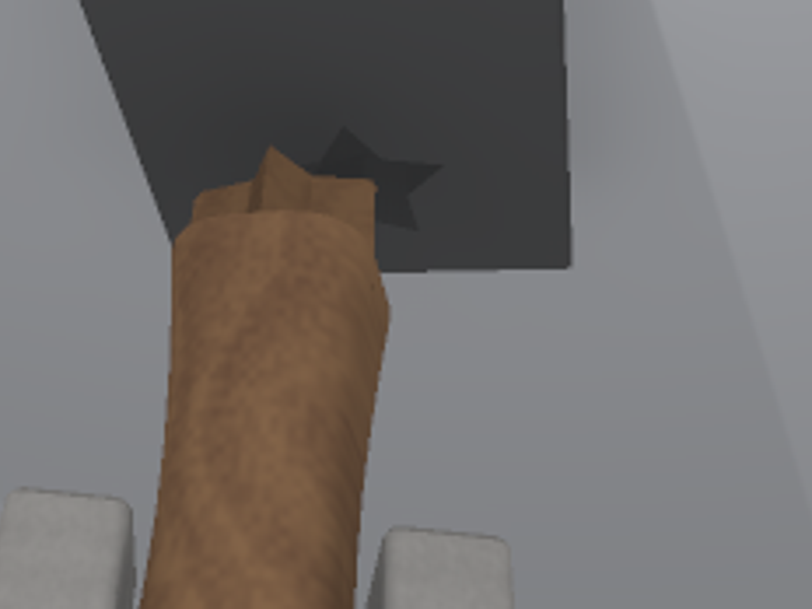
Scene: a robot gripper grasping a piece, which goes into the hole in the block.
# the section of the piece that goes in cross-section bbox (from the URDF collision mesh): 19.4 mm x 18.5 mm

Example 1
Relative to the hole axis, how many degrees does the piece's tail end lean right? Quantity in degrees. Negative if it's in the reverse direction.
0
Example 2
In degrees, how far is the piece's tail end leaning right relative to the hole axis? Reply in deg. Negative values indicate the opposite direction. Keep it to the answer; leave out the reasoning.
0
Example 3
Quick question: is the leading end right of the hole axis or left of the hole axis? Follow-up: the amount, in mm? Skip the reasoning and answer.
Left, 7.0 mm
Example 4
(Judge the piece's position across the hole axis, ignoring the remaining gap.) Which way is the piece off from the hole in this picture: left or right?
left
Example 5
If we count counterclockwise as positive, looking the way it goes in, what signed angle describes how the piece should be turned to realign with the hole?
-3°
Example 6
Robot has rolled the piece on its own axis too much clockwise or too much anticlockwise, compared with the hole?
anticlockwise
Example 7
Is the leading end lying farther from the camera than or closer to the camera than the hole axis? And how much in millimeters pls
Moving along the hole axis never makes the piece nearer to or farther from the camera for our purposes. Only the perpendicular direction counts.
Closer, 5.7 mm
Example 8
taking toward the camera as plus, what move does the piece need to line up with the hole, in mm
-5.7 mm
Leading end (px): (291, 203)
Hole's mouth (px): (356, 187)
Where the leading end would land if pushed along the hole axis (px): (296, 150)
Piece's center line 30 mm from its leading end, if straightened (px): (261, 514)
